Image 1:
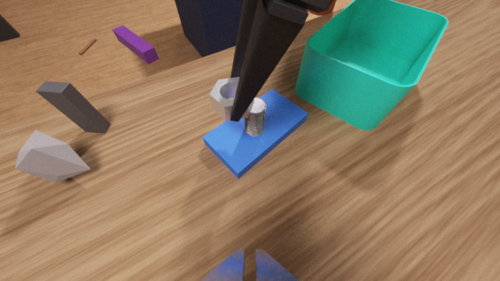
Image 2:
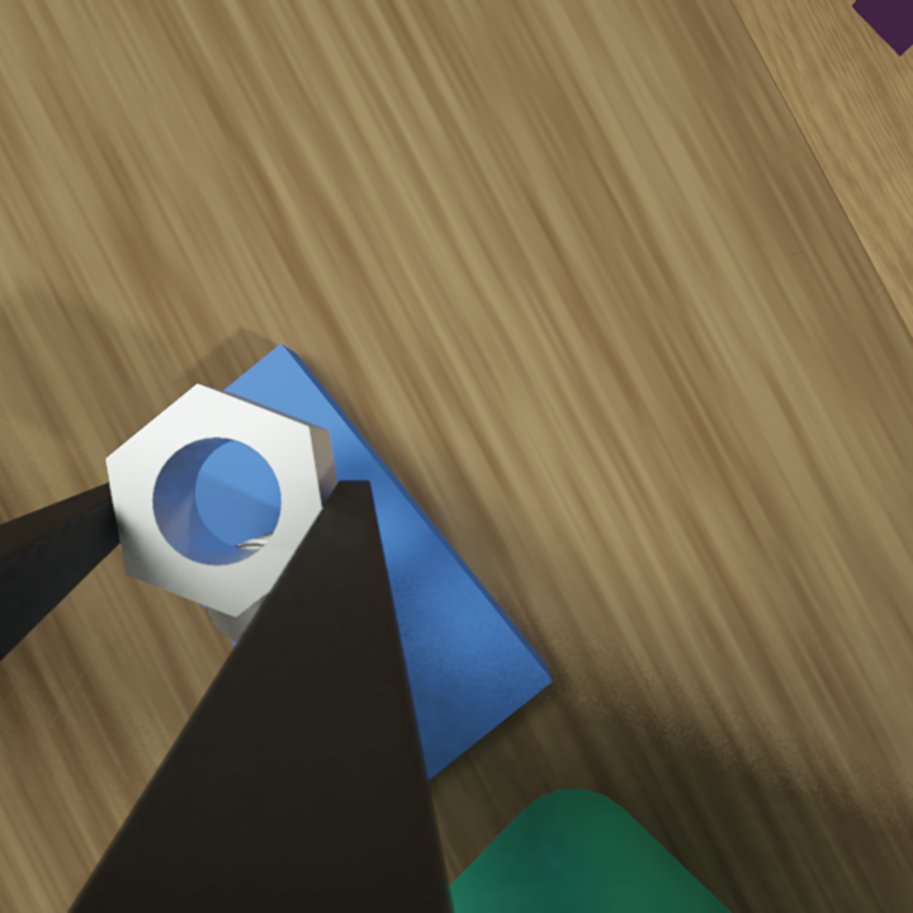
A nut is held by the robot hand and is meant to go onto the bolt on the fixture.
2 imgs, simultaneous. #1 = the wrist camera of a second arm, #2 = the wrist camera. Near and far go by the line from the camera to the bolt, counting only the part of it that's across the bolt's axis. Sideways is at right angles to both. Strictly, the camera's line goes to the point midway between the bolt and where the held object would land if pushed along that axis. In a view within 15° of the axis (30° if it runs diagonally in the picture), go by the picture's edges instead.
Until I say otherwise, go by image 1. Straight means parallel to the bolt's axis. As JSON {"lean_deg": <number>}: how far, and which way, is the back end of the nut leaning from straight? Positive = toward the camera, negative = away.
{"lean_deg": -2}
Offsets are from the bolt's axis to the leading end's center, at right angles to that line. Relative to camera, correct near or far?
Far
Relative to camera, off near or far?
Near
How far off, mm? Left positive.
23 mm
